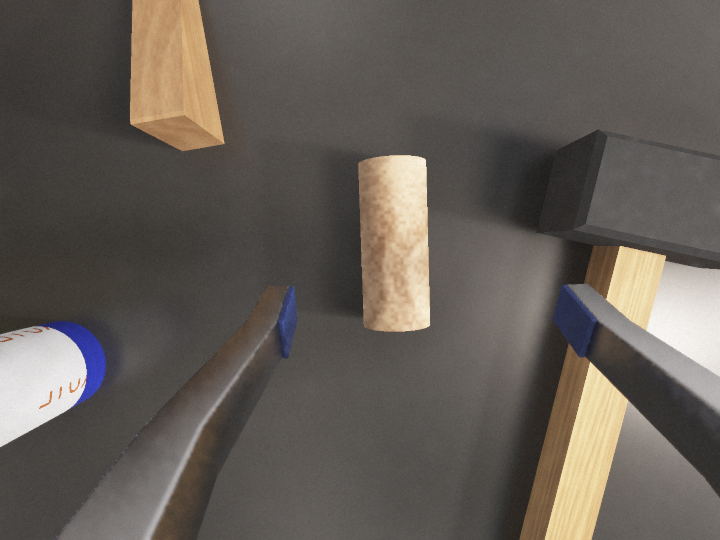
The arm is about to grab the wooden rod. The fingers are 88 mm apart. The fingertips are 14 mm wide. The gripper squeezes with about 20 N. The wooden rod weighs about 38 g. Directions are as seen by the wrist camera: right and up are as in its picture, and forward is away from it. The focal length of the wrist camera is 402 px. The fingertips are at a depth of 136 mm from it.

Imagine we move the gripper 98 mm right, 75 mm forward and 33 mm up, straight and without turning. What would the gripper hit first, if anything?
The mallet
